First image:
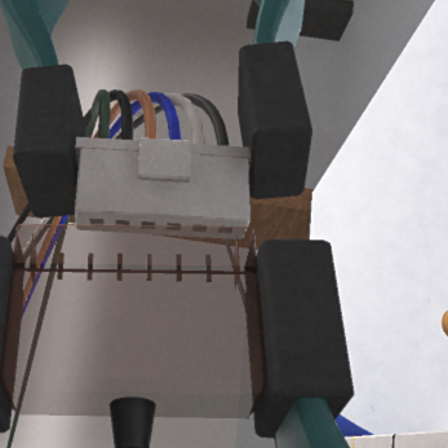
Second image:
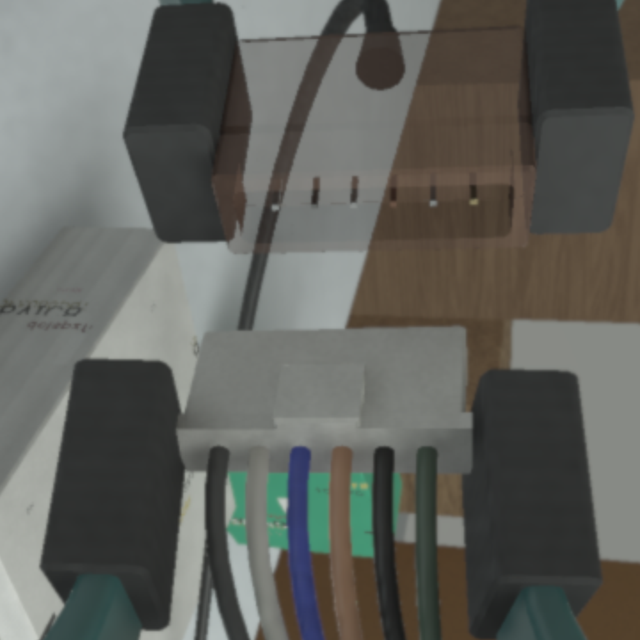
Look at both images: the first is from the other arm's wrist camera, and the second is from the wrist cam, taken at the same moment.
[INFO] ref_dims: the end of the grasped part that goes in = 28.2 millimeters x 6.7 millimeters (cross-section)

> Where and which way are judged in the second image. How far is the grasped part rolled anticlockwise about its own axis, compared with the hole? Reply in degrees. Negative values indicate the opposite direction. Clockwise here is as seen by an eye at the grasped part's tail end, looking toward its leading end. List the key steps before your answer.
Across its leading end, its midline runs from [209, 351] to [466, 346]
Matched to the hole, that would run from [208, 347] to [466, 350]
So it's rolled about 2° anticlockwise
Answer: 2
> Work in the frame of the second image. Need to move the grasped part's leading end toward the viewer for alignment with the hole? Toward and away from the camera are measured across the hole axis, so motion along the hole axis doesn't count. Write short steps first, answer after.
The second image: leading end at [334, 349], hole at [372, 215]
The first image: leading end at [161, 226], hole at [134, 246]
Let g be the gap along the axis, d the offset away from the second image's camera, and s the offset to the right in the second image
s ≈ -3.2 mm
In the second image it looks 14.2 mm out along the axis: 0.7 g + 0.72 d + 0.02 s = 14.2
In the first image it looks 3.3 mm out along the axis: 0.84 g - 0.54 d - 0.06 s = 3.3
Solving: g = 10.1 mm, d = 10.0 mm
Answer: Yes
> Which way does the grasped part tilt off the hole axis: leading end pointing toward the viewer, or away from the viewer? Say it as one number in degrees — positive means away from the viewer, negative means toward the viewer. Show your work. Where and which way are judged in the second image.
If it were straight, the grasped part would be seen about 52° from end-on
It's seen about 47° from end-on
Its tail end leans 52 - 47 = 5° toward the viewer, so its leading end points away from the viewer
Answer: 5
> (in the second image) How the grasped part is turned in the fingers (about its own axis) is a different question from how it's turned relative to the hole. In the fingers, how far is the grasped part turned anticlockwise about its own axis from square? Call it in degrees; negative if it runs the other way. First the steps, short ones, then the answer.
Across its leading end, its midline runs from [209, 351] to [466, 346]
Square in the fingers, that would run from [206, 338] to [465, 360]
So it's rolled about 8° anticlockwise
Answer: 8
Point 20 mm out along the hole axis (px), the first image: [136, 140]
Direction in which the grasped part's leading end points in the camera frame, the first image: [-0.05, 0.90, -0.43]
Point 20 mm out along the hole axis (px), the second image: [365, 367]
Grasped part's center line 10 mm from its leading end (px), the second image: [325, 420]
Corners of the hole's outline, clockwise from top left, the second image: [231, 192], [515, 183], [510, 237], [243, 243]
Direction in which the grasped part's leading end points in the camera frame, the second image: [0.10, -0.80, 0.60]
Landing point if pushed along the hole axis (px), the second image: [340, 278]
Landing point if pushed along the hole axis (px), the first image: [161, 279]
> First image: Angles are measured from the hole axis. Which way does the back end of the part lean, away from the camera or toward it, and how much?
Toward the camera, 5 degrees.
